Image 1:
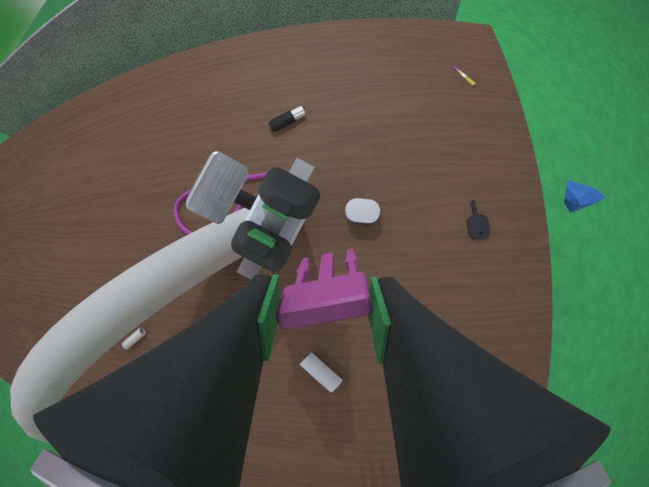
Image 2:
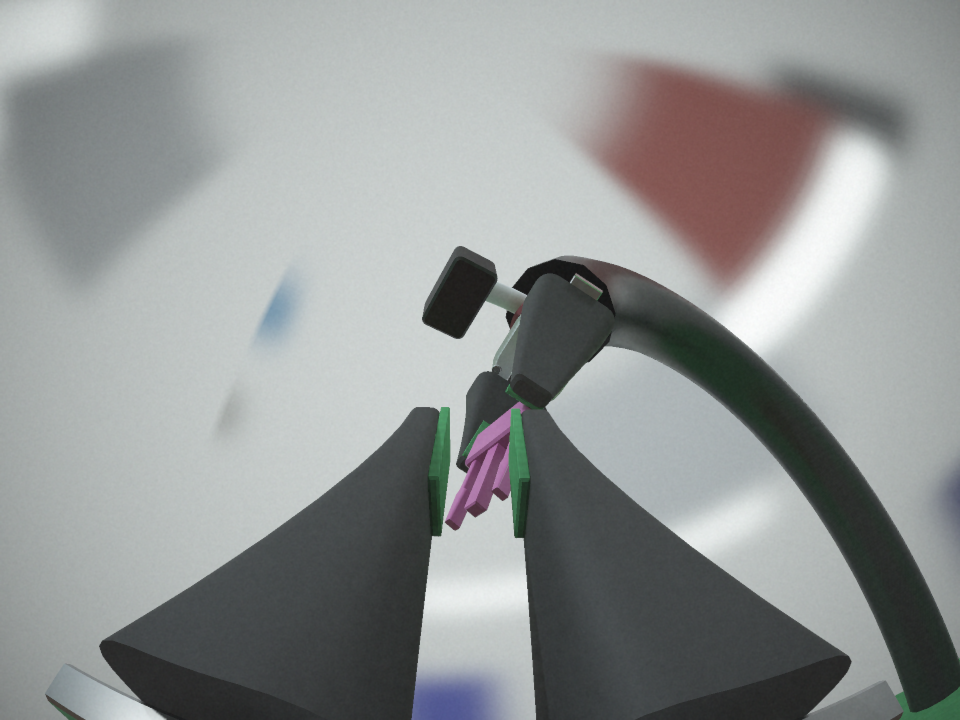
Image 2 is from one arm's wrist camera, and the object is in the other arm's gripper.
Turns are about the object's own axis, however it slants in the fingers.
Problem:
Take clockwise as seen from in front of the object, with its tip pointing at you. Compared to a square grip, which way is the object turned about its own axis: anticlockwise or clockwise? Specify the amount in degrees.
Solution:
Clockwise, 14.0°

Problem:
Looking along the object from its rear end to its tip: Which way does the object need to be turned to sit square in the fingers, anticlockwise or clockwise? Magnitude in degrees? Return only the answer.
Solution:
Clockwise, 14.0°

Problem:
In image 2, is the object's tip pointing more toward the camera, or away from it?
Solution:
Toward
